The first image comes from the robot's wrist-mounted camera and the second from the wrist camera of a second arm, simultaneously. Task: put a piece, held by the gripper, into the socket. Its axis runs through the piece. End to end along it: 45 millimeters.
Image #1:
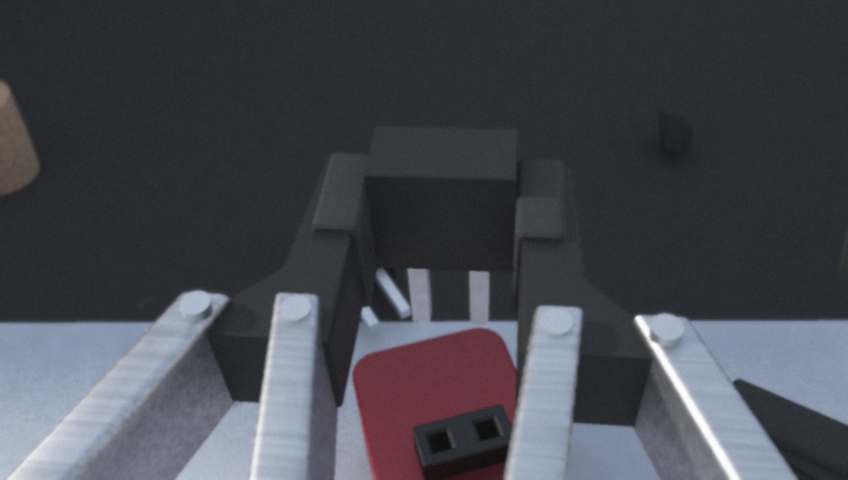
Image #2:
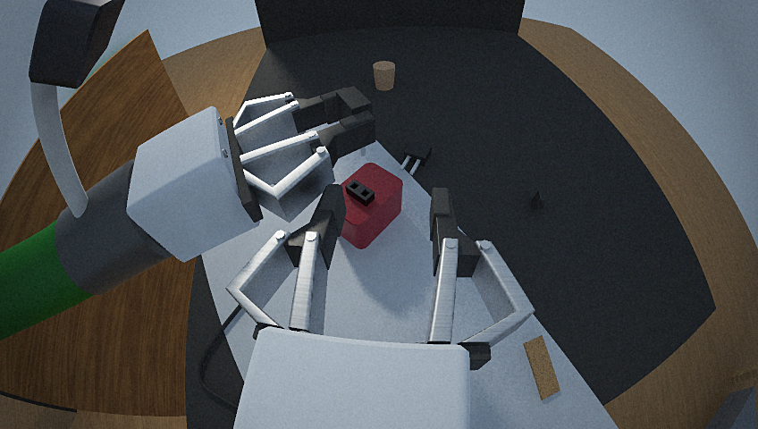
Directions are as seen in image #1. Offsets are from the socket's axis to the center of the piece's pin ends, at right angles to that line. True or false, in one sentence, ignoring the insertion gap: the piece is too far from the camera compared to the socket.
True, it is too far from the camera.

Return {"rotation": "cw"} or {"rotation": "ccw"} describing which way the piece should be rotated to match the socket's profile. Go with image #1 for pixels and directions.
{"rotation": "ccw"}

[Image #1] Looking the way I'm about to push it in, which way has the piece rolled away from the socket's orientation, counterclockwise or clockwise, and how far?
Clockwise, 20.7°.

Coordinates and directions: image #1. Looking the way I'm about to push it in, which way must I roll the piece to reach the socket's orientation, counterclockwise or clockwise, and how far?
Counterclockwise, 20.7°.

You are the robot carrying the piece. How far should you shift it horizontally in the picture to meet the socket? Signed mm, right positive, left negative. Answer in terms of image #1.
+2.2 mm

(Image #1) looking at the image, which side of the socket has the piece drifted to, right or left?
left

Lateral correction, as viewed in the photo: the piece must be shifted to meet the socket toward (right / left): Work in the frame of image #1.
Right
